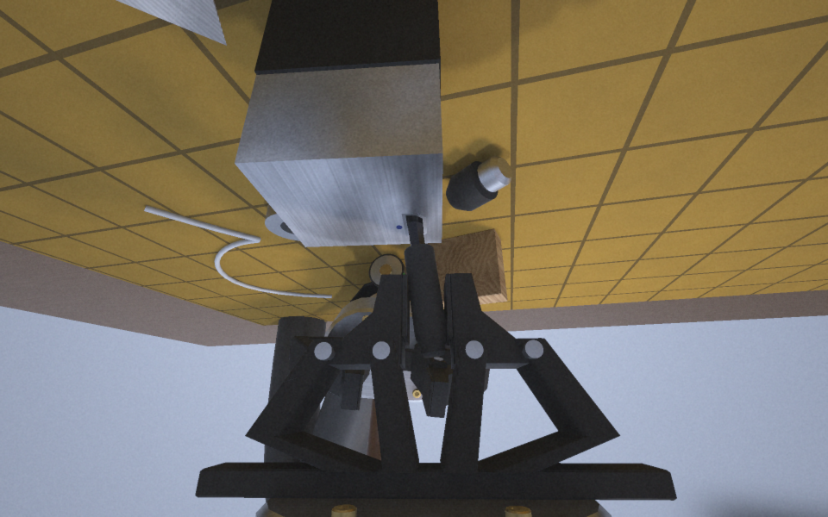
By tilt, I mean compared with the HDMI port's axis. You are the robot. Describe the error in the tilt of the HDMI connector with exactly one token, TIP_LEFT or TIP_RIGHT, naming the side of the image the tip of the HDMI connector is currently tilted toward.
TIP_LEFT
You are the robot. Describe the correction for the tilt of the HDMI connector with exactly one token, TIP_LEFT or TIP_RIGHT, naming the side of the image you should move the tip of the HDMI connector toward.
TIP_RIGHT
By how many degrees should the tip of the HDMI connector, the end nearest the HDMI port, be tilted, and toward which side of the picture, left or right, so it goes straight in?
7.2° to the right
